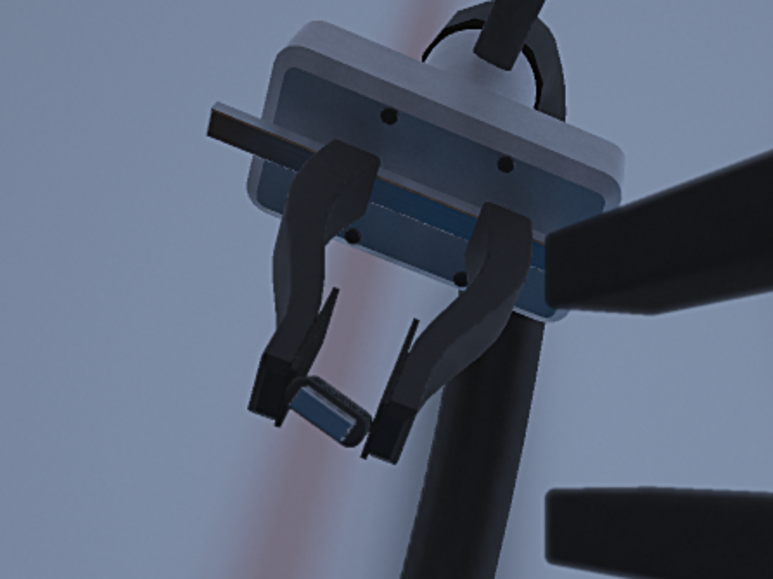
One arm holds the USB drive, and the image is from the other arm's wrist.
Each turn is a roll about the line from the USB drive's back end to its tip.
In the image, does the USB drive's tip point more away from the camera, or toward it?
Toward
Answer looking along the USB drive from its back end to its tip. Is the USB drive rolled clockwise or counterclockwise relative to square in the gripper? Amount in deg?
15 deg counterclockwise
